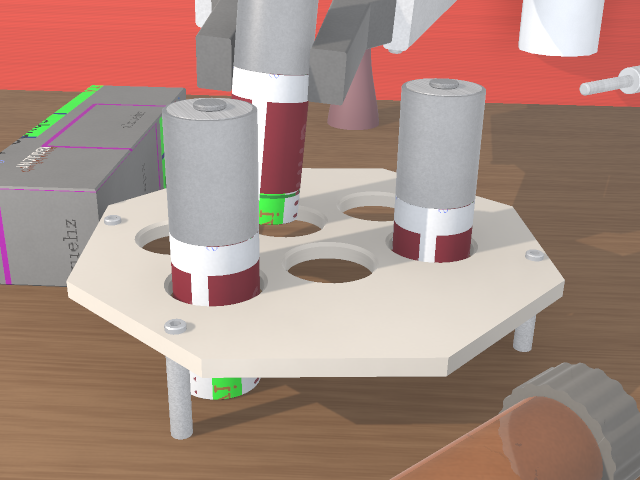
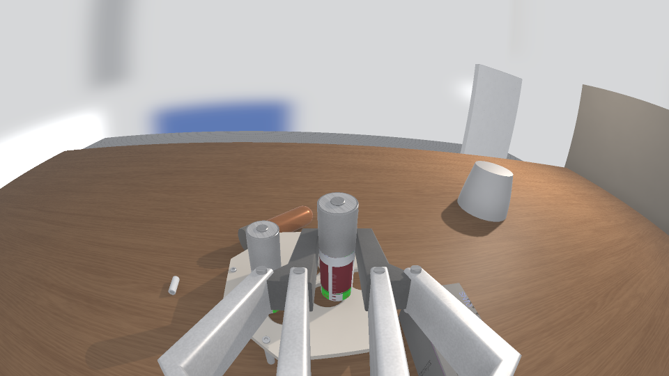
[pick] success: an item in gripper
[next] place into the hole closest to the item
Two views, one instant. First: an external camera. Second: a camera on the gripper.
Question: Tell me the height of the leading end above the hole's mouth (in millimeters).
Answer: 2.2 mm
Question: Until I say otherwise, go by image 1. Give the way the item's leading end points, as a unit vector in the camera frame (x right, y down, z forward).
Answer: [-0.10, 0.94, 0.32]
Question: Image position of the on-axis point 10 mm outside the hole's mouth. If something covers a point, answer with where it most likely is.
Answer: [284, 187]
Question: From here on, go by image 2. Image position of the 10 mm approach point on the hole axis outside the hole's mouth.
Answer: [327, 283]
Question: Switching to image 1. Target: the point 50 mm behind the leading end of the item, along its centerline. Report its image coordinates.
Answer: [275, 35]
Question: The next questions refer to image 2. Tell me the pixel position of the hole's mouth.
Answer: [326, 293]
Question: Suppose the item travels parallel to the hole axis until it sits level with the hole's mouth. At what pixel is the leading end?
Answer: [336, 291]
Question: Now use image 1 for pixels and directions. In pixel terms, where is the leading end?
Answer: [260, 214]
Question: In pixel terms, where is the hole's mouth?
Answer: [284, 220]
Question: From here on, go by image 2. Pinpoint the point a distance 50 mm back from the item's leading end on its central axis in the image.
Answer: [337, 232]
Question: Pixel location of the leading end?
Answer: [336, 289]
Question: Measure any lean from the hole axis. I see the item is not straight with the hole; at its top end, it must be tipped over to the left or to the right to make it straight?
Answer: It must be tipped to the right.
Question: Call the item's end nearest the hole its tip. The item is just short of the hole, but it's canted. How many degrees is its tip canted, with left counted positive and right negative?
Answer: -4°
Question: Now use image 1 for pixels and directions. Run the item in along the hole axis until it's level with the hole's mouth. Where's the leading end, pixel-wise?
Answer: [260, 221]
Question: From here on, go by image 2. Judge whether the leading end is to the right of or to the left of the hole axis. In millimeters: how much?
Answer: Right, 6.3 mm
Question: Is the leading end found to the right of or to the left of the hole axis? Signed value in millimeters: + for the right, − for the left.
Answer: 6.3
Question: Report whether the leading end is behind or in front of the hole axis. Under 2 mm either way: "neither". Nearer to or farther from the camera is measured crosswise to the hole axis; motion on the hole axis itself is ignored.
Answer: Behind
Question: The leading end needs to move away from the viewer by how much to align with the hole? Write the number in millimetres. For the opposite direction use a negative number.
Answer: -2.7
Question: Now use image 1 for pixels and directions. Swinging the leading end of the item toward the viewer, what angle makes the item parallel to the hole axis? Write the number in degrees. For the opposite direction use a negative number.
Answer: -4
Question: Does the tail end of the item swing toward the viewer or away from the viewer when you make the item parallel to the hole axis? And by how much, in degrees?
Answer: Toward, 4°
